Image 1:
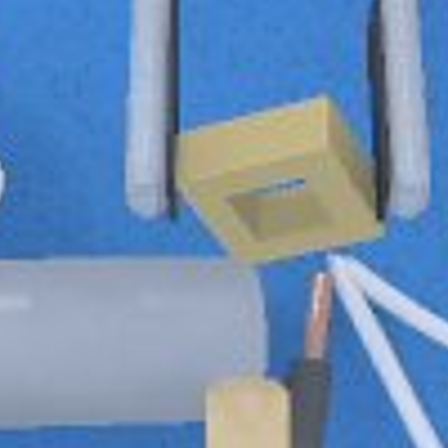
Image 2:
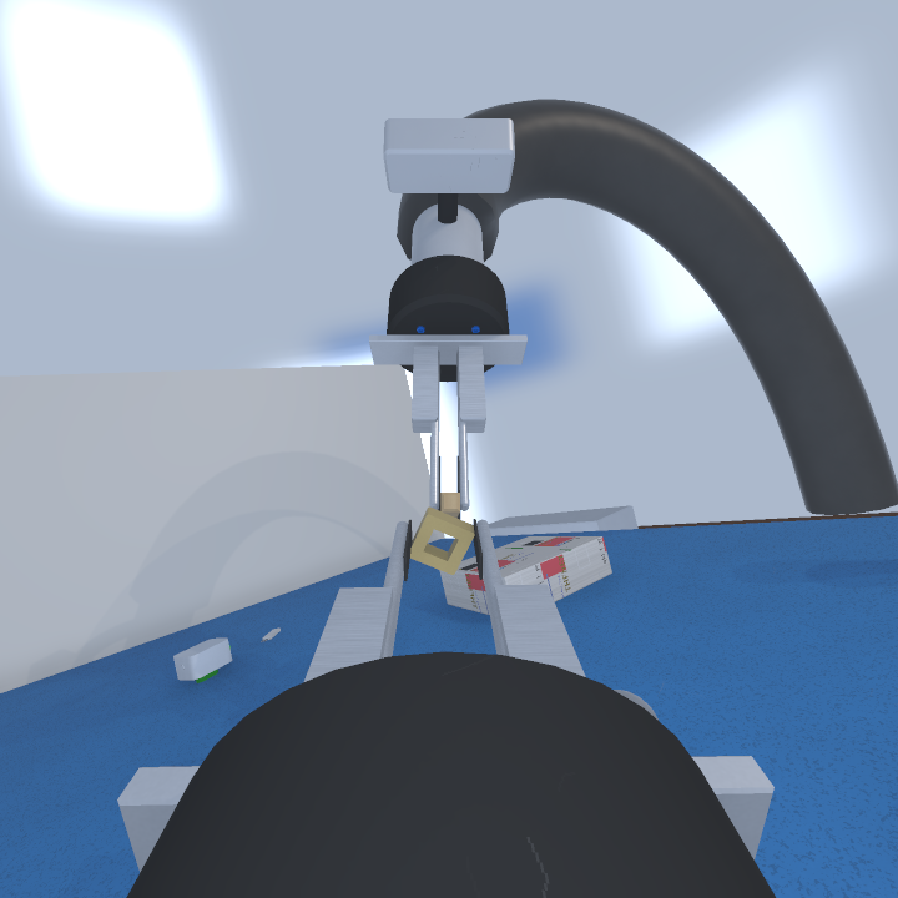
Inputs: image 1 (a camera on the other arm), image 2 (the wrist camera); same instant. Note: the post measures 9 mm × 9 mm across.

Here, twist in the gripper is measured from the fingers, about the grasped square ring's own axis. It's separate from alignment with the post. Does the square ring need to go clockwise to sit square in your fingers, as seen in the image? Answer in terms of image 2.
No

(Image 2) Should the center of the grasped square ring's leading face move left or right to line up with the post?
right

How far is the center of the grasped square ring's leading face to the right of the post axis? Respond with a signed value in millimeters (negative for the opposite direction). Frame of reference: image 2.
-4.1

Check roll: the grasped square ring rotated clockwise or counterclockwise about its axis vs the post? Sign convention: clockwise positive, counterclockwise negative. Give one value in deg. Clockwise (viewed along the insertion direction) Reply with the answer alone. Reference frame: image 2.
24

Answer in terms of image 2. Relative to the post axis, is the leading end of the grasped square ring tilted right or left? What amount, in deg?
right, 1°

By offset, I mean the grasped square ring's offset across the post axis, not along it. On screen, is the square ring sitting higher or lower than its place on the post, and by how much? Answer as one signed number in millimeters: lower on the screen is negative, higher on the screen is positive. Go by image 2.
-16.0 mm

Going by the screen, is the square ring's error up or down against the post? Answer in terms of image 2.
The error is down on the screen.

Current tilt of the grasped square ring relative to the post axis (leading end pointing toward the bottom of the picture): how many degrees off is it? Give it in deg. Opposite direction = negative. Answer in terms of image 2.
-28

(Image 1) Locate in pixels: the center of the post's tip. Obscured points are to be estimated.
(247, 380)

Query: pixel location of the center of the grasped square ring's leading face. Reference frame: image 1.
(281, 211)

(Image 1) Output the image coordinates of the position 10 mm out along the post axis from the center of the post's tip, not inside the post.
(247, 291)

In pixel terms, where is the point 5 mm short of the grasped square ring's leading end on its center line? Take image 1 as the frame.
(281, 178)

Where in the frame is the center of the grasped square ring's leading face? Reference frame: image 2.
(441, 536)

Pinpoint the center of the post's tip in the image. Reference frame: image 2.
(450, 501)

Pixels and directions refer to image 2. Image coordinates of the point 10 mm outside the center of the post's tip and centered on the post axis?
(450, 499)

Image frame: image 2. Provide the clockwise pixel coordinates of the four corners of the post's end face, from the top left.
(443, 495), (457, 495), (457, 508), (443, 508)

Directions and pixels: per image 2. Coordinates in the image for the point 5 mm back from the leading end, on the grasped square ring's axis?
(441, 542)

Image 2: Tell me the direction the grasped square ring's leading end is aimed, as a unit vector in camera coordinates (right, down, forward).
[0.02, -0.29, 0.96]

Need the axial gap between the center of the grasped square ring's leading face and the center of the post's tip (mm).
21.1 mm

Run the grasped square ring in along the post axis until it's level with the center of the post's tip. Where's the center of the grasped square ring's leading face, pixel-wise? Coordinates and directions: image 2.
(441, 537)

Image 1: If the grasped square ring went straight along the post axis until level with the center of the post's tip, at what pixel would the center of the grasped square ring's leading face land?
(281, 382)

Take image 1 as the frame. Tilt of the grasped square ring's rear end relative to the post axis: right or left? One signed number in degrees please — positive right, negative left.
1

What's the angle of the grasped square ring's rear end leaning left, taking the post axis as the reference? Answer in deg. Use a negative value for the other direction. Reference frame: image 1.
-1
